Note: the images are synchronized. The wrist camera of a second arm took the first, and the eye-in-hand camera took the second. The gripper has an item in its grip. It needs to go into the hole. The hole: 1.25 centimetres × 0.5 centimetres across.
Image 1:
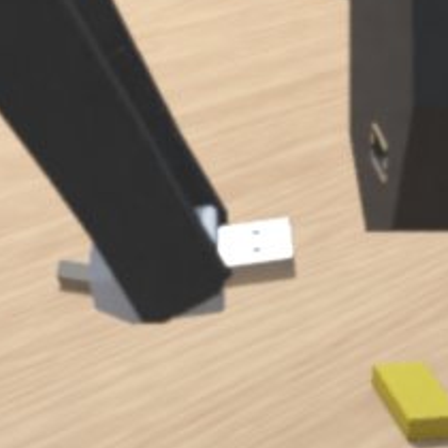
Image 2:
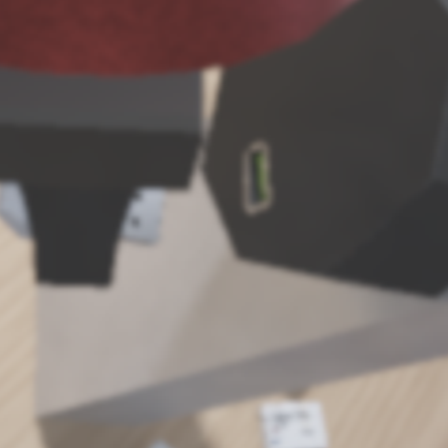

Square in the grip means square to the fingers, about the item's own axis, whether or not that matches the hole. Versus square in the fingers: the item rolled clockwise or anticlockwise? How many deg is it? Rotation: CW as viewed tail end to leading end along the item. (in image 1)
Clockwise, 14°
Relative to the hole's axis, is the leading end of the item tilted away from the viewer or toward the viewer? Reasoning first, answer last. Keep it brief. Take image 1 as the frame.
If it were straight, the item would be seen about 83° from end-on
It's seen about 91° from end-on
Its tail end leans 91 - 83 = 8° away from the viewer, so its leading end points toward the viewer
Answer: Toward
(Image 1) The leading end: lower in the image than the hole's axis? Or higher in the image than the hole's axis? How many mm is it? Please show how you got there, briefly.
Leading end at x=292, y=248, hole at x=379, y=152
Gap along the axis ≈ 14.4 mm
Pushed straight in, it lands at x=380, y=247
Its miss has a component of 95.4 px toward the bottom of the picture
Scale that way ≈ 6.1 px/mm
Offset = 95.4 / 6.1 = 15.6 mm
Answer: Lower, 15.6 mm
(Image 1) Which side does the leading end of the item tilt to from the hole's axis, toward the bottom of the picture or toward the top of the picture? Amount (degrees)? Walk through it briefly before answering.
Leading end at x=292, y=248
30 mm back along its center line: x=111, y=273
If it were straight, that would be at x=108, y=248
The difference has a component of 25.5 px toward the bottom of the picture
At about 6.13 px/mm, that's 25.5 / 6.13 = 4.2 mm
Its tail end leans asin(4.2 / 30) = 8° that way, so its leading end points toward the top of the picture
Answer: Up, 8°
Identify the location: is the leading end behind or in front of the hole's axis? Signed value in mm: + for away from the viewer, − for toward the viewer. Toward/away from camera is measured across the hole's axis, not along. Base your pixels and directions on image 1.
-1.5
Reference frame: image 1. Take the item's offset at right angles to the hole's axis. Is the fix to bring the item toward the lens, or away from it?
Away from the lens, 1.5 mm.
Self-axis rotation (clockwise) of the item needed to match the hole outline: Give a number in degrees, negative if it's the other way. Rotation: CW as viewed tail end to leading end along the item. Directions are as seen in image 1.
-9
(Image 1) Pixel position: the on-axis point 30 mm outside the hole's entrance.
x=196, y=152
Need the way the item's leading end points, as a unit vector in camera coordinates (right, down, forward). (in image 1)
[0.99, -0.14, -0.06]
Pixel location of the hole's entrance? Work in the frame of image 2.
x=256, y=177
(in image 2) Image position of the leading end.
x=157, y=217
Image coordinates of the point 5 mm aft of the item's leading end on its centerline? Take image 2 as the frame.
x=135, y=212
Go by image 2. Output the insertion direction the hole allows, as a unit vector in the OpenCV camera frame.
[0.85, 0.19, 0.50]
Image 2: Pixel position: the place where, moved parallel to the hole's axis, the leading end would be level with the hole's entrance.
x=212, y=230
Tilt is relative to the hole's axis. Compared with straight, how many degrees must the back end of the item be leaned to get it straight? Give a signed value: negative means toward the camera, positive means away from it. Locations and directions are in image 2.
-11°
